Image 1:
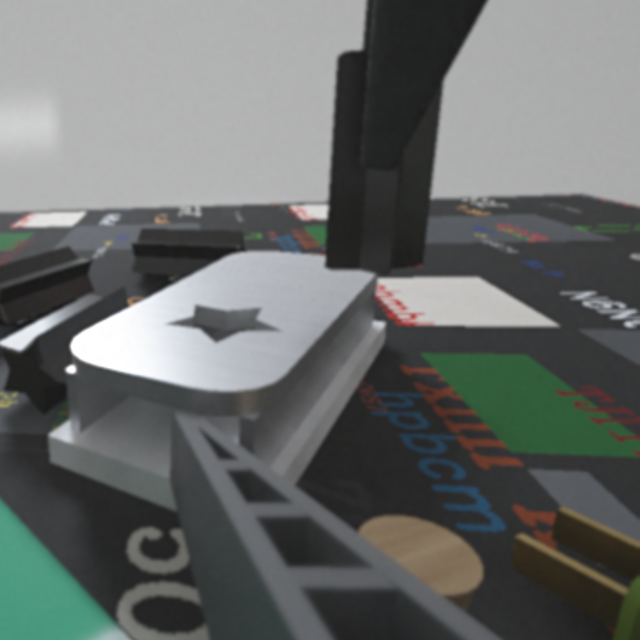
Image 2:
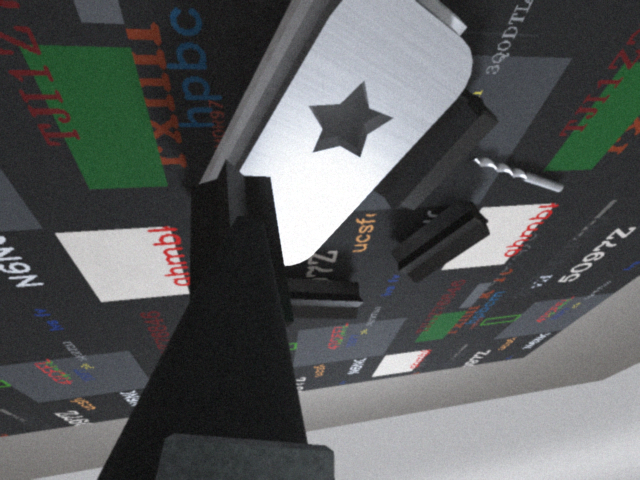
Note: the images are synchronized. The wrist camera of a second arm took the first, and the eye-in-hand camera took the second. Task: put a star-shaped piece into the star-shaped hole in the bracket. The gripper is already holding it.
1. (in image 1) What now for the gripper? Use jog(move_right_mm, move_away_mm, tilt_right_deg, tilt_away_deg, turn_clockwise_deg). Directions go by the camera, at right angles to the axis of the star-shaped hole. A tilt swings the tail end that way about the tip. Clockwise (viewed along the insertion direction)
jog(-34.4, -22.3, 0, 0, 15)
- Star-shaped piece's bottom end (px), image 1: [367, 265]
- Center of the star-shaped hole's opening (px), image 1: [223, 321]
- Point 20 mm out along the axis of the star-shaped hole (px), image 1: [223, 244]
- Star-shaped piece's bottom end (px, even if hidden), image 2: [233, 188]
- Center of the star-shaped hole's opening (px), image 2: [347, 125]
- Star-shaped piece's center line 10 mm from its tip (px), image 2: [235, 211]
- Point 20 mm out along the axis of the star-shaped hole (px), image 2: [363, 166]
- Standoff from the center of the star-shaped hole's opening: 10 mm
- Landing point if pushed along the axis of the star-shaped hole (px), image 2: [232, 167]
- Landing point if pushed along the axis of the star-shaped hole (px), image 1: [364, 301]
